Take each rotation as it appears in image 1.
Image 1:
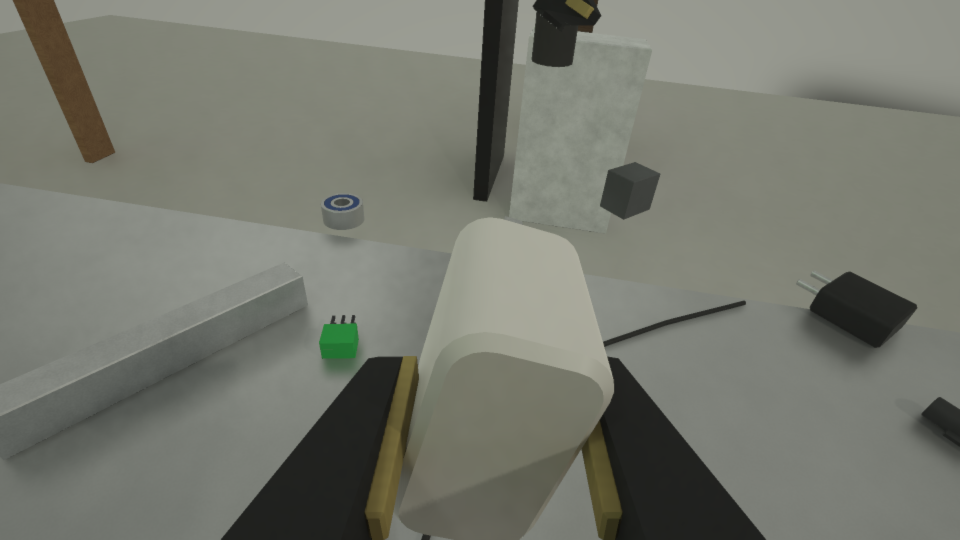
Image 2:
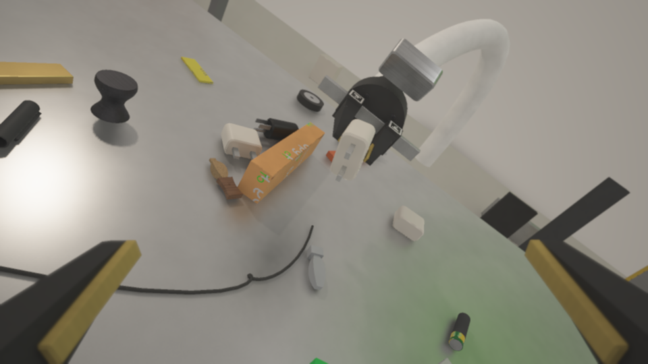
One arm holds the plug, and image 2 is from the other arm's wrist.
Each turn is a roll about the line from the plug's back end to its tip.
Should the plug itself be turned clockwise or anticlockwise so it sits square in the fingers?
Anticlockwise
